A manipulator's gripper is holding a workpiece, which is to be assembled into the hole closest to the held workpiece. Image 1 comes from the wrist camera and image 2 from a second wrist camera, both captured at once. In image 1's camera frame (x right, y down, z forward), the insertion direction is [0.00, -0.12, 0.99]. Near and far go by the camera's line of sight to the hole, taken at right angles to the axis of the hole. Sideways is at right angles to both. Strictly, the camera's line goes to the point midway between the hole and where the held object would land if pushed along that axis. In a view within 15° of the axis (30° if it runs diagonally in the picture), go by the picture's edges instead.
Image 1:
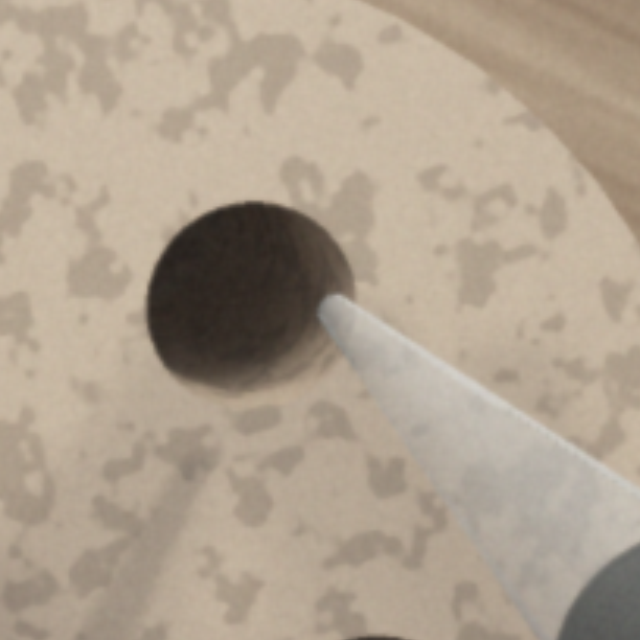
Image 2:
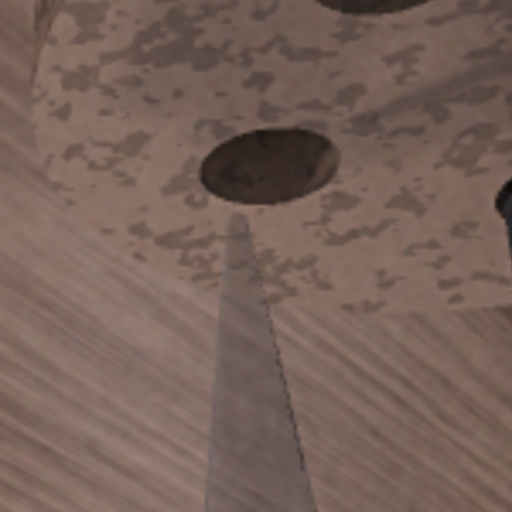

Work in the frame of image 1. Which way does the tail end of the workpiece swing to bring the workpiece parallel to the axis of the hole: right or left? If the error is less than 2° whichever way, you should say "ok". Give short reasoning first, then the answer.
Tip at [334, 310]
30 mm back along its center line: [527, 499]
If it were straight, that would be at [468, 400]
The difference has a component of 67.2 px right
At about 17.91 px/mm, that's 67.2 / 17.91 = 3.8 mm
Its tail end leans asin(3.8 / 30) = 7° that way, so its tip points left
=> Left
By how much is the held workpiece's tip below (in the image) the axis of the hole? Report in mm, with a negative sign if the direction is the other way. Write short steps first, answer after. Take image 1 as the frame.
Tip at [334, 310], hole at [251, 305]
Gap along the axis ≈ 7.8 mm
Pushed straight in, it lands at [306, 292]
Its miss has a component of 13.8 px up in the image
Scale that way ≈ 14.13 px/mm
Offset = 13.8 / 14.13 = 1.0 mm
=> -1.0
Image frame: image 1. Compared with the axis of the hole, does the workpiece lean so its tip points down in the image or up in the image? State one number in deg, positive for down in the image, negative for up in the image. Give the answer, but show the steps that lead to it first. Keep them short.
Tip at [334, 310]
30 mm back along its center line: [527, 499]
If it were straight, that would be at [468, 400]
The difference has a component of 102.6 px down in the image
At about 17.59 px/mm, that's 102.6 / 17.59 = 5.8 mm
Its tail end leans asin(5.8 / 30) = 11° that way, so its tip points up in the image
=> -11
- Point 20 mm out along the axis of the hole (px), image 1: [321, 358]
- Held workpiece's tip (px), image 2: [236, 220]
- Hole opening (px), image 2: [269, 167]
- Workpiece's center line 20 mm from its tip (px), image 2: [247, 354]
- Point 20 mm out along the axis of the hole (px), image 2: [279, 320]
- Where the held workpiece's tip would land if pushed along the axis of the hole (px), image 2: [233, 164]
